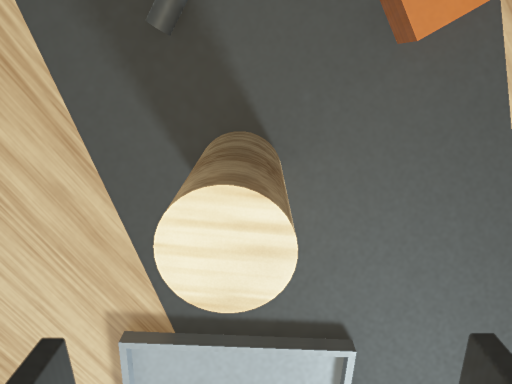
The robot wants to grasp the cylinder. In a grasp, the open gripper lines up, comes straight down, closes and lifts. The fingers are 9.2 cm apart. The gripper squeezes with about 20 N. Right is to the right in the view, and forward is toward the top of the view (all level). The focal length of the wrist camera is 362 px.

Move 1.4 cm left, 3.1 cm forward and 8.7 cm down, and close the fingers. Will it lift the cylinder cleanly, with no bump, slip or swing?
No
